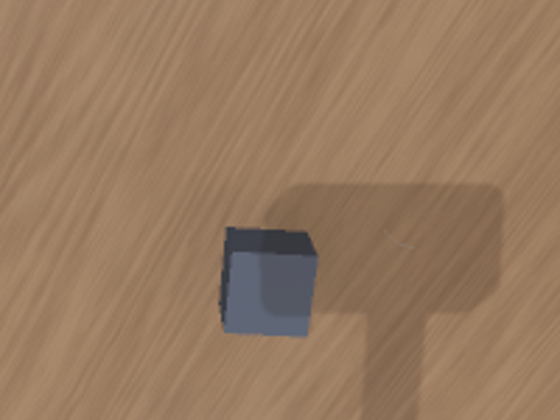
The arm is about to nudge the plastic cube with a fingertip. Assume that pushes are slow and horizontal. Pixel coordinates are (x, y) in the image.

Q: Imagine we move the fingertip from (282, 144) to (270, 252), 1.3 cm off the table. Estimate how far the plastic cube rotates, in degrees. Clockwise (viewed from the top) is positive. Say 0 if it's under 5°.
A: 0
